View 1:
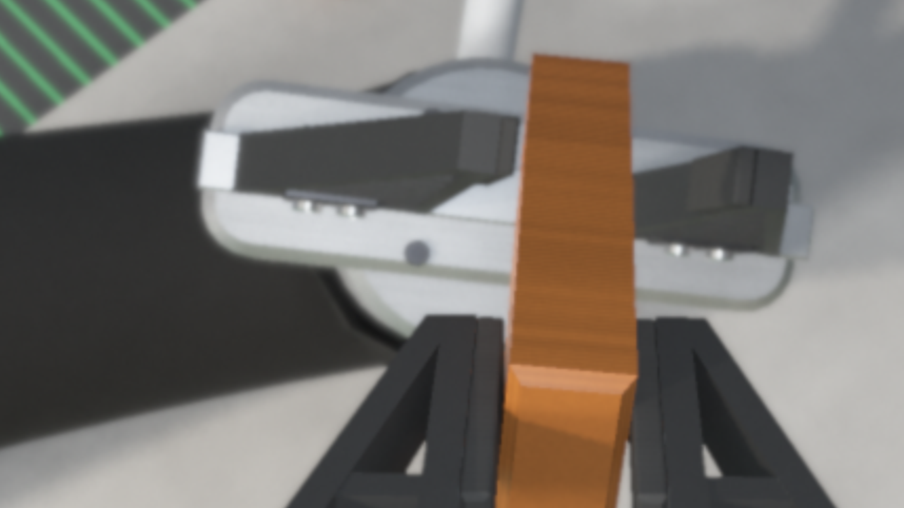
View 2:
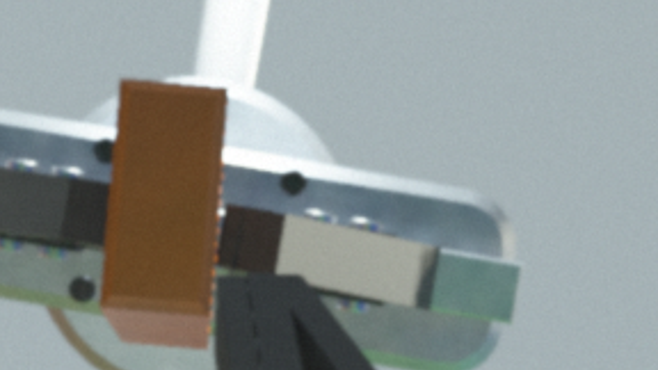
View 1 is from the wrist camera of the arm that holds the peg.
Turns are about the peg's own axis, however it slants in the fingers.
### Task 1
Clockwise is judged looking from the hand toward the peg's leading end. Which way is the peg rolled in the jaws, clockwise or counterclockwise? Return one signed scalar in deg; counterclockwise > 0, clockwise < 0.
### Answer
-5

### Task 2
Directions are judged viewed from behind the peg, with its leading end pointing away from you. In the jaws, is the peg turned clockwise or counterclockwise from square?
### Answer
Clockwise

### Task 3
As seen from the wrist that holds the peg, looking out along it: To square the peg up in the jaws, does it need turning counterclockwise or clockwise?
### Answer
Counterclockwise

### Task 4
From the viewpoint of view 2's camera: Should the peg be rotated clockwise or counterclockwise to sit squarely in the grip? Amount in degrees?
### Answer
Clockwise, 5 deg
